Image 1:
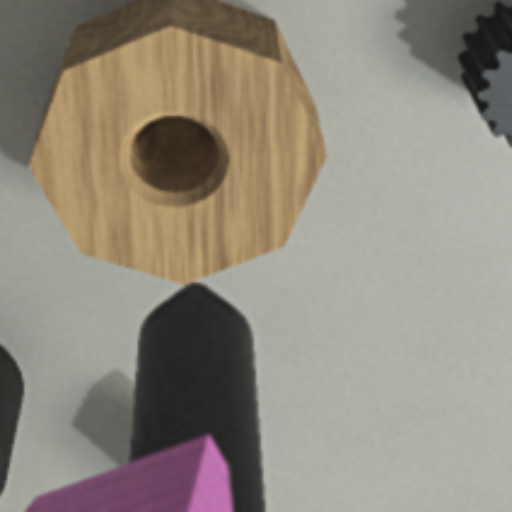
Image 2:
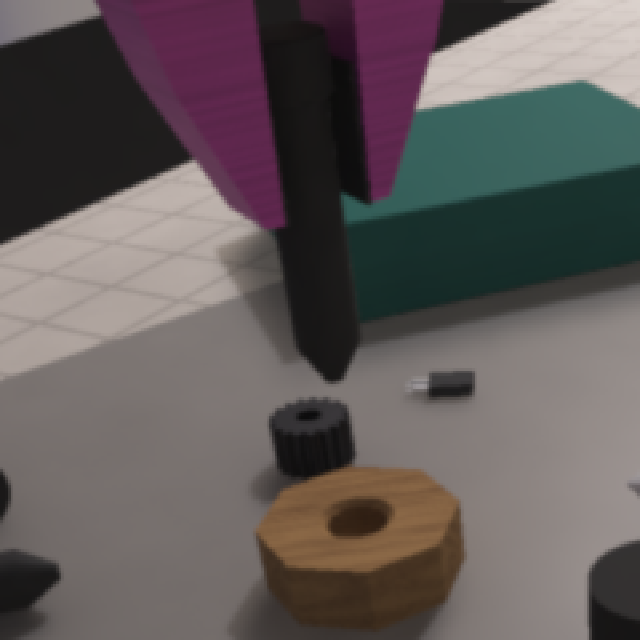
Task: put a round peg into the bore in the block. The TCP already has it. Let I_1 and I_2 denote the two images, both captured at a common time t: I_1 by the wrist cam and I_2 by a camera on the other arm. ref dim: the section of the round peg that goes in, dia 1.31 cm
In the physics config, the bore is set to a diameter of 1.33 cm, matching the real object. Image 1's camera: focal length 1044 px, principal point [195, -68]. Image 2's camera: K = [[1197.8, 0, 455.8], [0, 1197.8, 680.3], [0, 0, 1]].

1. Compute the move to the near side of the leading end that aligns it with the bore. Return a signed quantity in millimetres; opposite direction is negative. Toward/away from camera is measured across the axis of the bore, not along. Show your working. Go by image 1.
Image 1: leading end at [195, 295], bore at [174, 160]
Image 2: leading end at [334, 379], bore at [356, 517]
Let g be the gap along the axis, d the offset away from image 1's camera, and s the offset to the right in image 1
s ≈ 3.2 mm
In image 1 it looks 15.9 mm out along the axis: 0.53 g + 0.85 d - 0.02 s = 15.9
In image 2 it looks 27.6 mm out along the axis: 0.86 g - 0.03 d + 0.51 s = 27.6
Solving: g = 30.2 mm, d = 0.0 mm
Answer: 0.0

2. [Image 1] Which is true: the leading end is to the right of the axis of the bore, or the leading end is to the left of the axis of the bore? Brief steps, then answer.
Leading end at [195, 295], bore at [174, 160]
Gap along the axis ≈ 30.2 mm
Pushed straight in, it lands at [195, 159]
Its miss has a component of 21.7 px right
Scale that way ≈ 6.75 px/mm
Offset = 21.7 / 6.75 = 3.2 mm
Answer: Right
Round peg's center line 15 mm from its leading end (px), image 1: [195, 388]
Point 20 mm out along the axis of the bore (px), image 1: [171, 244]
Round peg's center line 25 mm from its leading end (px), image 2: [314, 254]
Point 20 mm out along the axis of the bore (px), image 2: [343, 432]
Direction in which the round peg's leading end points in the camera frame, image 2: [0.08, 0.77, 0.63]
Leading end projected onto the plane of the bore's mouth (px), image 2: [355, 509]
